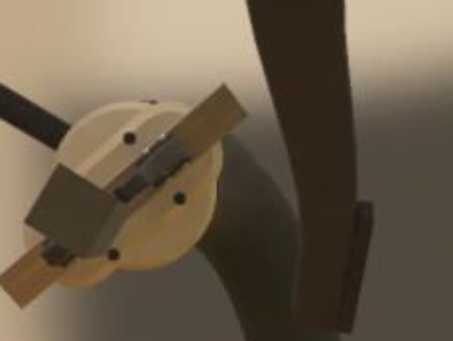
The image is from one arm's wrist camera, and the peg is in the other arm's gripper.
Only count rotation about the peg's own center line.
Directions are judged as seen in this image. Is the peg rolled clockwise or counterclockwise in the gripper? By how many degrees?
counterclockwise, 18°
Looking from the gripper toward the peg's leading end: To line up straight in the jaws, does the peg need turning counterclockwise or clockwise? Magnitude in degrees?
counterclockwise, 18°
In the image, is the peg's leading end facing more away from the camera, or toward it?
toward
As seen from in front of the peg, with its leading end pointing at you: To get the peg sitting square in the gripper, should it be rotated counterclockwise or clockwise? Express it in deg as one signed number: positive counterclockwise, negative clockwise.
-18
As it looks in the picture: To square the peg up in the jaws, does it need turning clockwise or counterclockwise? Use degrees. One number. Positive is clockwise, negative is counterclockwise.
18
